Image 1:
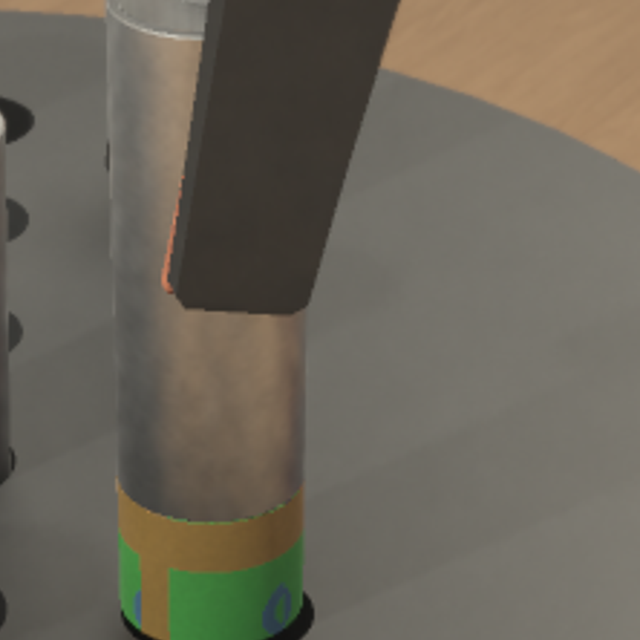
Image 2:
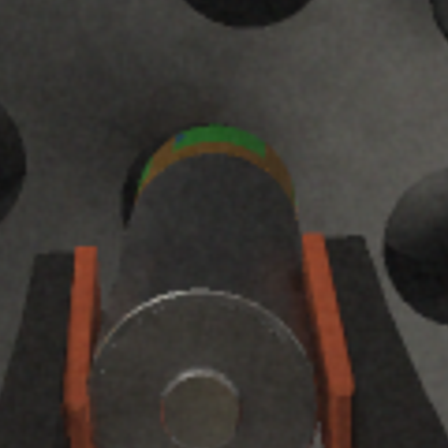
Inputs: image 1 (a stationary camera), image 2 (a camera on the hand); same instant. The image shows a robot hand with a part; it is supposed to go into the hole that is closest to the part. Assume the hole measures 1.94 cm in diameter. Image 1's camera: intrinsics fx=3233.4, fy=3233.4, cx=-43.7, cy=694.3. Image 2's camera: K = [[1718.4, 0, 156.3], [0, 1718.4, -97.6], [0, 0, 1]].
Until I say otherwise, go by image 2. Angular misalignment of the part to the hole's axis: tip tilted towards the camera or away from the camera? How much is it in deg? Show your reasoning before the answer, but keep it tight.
If it were straight, the part would be seen about 16° from end-on
It's seen about 14° from end-on
Its back end leans 16 - 14 = 2° towards the camera, so its tip points away from the camera
So: Away, 2°
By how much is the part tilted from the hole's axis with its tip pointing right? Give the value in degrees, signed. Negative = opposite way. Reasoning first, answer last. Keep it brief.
Tip at (216, 203)
50 mm back along its center line: (206, 343)
If it were straight, that would be at (227, 360)
The difference has a component of 20.6 px left
At about 11.56 px/mm, that's 20.6 / 11.56 = 1.8 mm
Its back end leans asin(1.8 / 50) = 2° that way, so its tip points right
So: 2
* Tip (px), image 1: (211, 600)
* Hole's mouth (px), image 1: (217, 611)
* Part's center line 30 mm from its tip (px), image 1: (210, 338)
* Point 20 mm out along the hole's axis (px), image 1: (221, 435)
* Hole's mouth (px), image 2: (204, 204)
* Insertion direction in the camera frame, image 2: [0.01, -0.10, 0.99]
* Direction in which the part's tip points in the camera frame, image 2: [0.05, -0.07, 1.00]
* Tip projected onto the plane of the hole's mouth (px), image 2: (216, 201)
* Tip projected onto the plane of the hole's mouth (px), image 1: (211, 604)
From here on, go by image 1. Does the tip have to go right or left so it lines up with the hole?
Right
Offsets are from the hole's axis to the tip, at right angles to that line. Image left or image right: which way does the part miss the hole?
Image left
